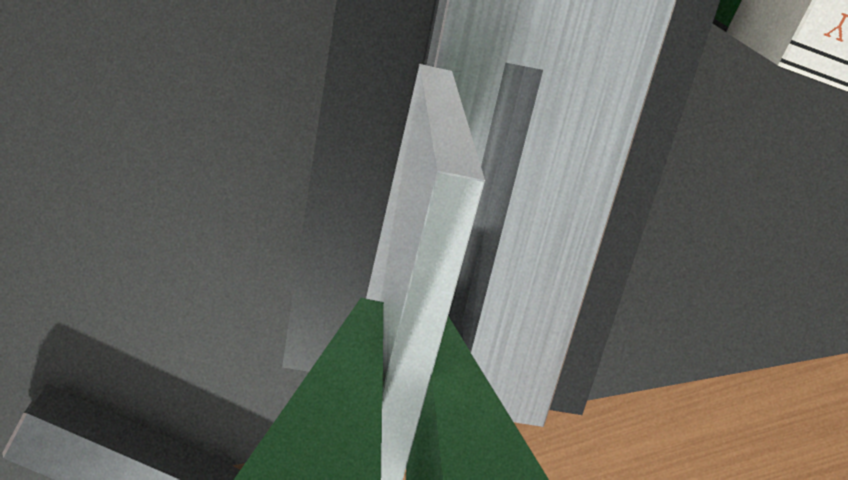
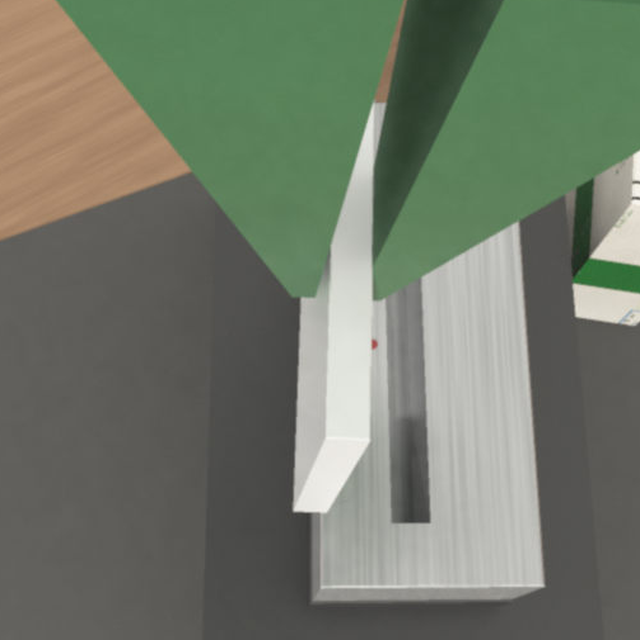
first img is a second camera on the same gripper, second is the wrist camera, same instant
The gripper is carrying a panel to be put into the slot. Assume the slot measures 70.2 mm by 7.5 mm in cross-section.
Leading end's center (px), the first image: (395, 237)
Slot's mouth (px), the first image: (484, 230)
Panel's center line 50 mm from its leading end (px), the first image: (399, 381)
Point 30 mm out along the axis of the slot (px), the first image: (495, 300)
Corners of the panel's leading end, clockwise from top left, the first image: (419, 63), (451, 70), (374, 384), (347, 380)
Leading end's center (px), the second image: (315, 329)
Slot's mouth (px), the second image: (405, 345)
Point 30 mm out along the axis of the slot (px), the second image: (428, 294)
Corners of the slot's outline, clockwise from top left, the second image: (382, 184), (418, 185), (430, 523), (391, 523)
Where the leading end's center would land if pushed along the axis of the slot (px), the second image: (312, 345)
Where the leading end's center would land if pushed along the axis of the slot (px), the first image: (396, 216)

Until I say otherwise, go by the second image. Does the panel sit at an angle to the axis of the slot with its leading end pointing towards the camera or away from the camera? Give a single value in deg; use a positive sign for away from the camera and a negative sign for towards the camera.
-1.5

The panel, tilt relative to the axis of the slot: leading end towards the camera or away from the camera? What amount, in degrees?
Towards, 1.5 degrees

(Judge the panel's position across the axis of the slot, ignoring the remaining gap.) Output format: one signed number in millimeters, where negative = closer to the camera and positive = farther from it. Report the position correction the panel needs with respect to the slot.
6

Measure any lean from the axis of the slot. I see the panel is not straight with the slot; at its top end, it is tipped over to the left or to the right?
It is tipped to the right.

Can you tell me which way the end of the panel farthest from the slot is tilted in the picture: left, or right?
Right

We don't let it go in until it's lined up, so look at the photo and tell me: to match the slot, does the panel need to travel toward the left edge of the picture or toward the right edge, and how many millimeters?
Toward the right edge, 17 mm

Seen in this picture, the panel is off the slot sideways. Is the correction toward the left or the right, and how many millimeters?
Toward the right, 17 mm

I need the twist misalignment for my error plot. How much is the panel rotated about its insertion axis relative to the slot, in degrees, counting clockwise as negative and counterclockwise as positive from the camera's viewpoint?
-2.0°

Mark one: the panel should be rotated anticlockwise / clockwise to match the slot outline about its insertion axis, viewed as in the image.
anticlockwise
